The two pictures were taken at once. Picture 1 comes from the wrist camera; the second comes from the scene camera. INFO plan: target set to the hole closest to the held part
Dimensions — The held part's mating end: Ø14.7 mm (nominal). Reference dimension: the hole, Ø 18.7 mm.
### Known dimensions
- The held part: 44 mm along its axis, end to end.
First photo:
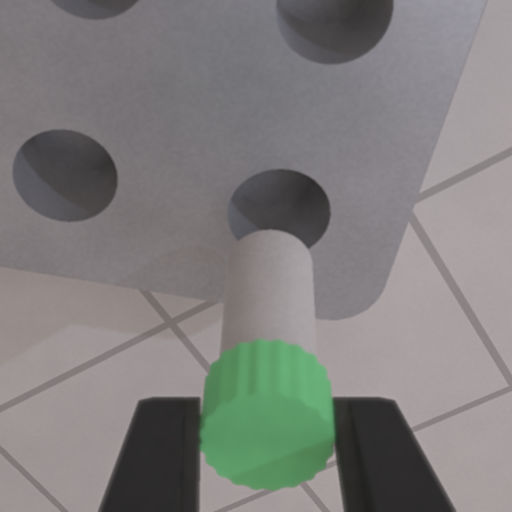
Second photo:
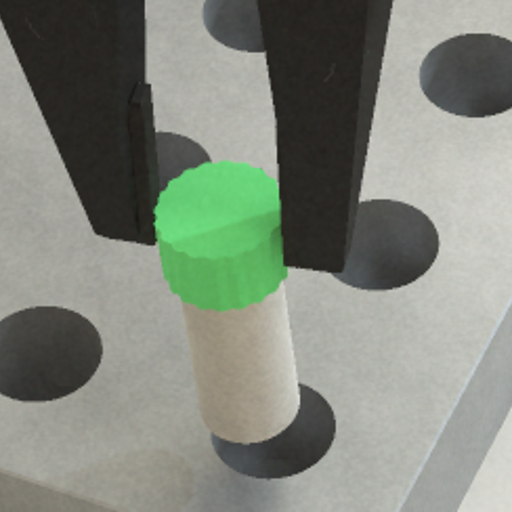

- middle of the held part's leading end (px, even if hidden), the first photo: (269, 262)
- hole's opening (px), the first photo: (279, 214)
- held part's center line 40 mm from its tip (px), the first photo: (266, 425)
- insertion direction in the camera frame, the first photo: [0.01, -0.54, 0.84]
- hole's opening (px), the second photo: (273, 428)
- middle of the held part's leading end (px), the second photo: (250, 407)
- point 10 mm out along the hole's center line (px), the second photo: (269, 385)
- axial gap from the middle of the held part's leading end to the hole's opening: 9.5 mm
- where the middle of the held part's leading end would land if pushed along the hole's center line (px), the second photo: (254, 448)
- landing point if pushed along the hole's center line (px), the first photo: (267, 233)
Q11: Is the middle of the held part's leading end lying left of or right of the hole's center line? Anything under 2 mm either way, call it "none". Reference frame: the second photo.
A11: left
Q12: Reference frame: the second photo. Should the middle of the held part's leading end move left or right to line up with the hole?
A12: right
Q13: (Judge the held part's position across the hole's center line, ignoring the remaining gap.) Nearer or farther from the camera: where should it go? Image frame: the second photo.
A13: farther
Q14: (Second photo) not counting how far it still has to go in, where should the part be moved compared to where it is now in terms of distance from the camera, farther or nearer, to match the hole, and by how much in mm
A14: farther, 3.3 mm
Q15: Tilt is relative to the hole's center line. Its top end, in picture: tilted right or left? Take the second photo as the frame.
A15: left
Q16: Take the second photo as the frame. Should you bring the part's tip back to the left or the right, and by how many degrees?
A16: The left, 2°
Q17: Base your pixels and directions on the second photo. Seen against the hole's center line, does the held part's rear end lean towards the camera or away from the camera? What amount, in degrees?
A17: away, 1 degree
